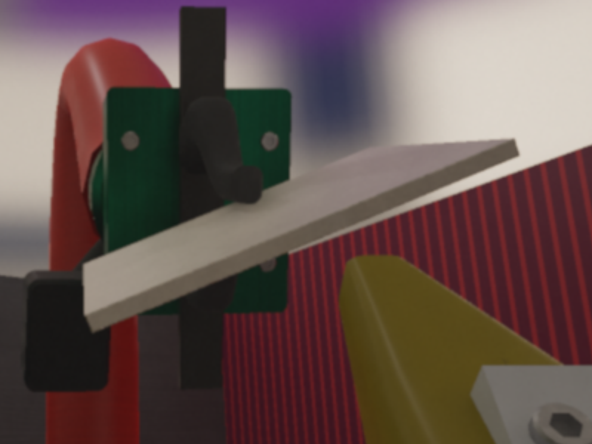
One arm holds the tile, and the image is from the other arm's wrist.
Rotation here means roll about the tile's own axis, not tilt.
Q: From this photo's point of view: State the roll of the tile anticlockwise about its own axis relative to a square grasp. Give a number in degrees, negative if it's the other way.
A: 22
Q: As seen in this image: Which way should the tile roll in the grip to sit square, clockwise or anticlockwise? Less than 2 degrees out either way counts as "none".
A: Clockwise
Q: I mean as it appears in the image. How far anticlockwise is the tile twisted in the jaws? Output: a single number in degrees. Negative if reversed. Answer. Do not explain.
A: 22
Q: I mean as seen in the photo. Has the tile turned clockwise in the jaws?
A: No
